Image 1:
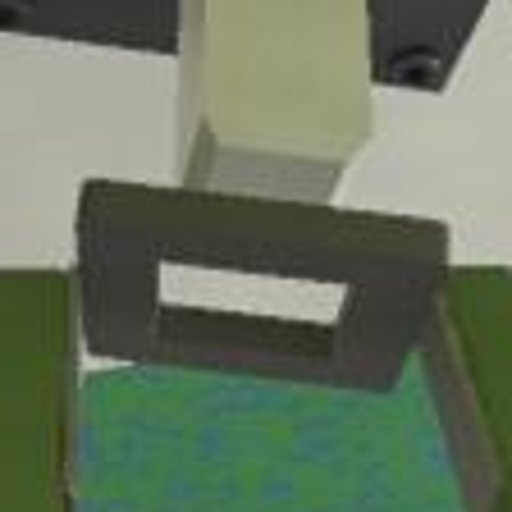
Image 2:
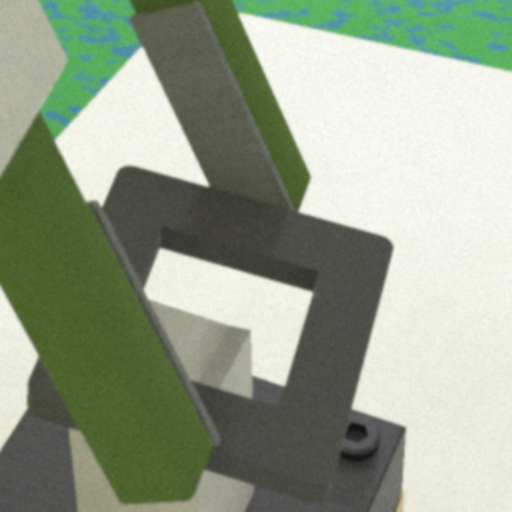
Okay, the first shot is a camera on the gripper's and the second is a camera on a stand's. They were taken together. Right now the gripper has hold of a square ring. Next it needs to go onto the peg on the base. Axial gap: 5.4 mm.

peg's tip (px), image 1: x=269, y=191
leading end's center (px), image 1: x=253, y=275
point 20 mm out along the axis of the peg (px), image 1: x=270, y=366
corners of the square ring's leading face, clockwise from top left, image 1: x=80, y=174, x=455, y=219, x=393, y=358, x=90, y=320
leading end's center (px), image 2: x=214, y=334
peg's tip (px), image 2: x=158, y=346
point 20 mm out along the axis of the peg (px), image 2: x=151, y=227
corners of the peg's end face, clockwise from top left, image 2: x=133, y=293, x=229, y=325, x=185, y=403, x=86, y=368
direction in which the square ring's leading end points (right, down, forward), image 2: [-0.06, 0.72, 0.69]
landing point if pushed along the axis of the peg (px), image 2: x=215, y=365
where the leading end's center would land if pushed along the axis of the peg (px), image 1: x=253, y=232
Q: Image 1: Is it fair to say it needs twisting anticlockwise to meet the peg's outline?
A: No
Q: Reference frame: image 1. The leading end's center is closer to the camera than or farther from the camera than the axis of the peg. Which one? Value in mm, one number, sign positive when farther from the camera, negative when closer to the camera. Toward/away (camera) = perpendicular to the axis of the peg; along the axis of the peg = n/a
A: 7.2
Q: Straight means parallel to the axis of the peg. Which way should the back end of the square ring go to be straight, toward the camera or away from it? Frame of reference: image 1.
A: Toward the camera, by 7°.
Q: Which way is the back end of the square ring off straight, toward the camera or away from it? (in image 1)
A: Away from the camera, by 7°.
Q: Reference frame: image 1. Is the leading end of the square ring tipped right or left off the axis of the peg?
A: right
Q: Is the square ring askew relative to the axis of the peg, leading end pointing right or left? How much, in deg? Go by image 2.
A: left, 6 deg
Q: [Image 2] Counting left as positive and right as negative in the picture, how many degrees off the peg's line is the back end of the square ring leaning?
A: -6°
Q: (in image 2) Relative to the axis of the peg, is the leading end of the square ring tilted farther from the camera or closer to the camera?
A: farther
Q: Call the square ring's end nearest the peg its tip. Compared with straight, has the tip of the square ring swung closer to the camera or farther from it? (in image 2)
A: farther
